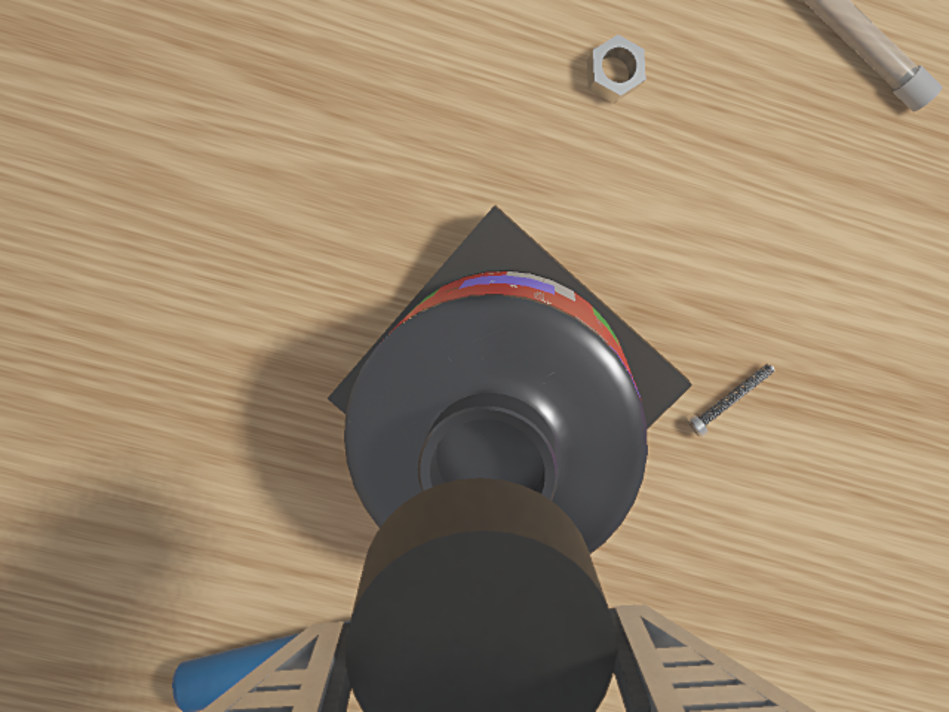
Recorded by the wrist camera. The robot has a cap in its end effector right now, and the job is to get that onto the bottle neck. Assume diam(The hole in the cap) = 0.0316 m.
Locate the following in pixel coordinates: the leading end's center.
(478,585)
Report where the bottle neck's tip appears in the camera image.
(487,474)
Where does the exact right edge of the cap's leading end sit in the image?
(590,602)
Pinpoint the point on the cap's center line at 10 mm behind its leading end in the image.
(479,622)
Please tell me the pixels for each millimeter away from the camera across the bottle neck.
4.2
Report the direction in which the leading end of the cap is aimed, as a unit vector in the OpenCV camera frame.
[-0.03, -0.23, 0.97]
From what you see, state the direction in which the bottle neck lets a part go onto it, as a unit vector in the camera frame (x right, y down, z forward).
[0.09, -0.24, 0.97]
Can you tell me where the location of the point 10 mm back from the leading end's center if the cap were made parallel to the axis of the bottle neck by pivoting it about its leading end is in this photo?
(471,623)
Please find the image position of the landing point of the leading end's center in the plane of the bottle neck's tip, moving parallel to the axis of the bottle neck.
(500,463)
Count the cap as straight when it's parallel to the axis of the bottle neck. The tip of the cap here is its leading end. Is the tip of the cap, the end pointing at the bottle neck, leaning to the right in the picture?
No
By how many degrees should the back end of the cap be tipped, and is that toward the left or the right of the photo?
7°, toward the left.
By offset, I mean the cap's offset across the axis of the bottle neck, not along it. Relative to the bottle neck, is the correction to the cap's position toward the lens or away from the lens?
Away from the lens
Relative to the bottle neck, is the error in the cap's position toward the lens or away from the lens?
Toward the lens
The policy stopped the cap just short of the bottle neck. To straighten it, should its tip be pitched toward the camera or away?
Its tip should be pitched toward the camera.
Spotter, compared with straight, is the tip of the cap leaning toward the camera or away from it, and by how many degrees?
Away from the camera, 2°
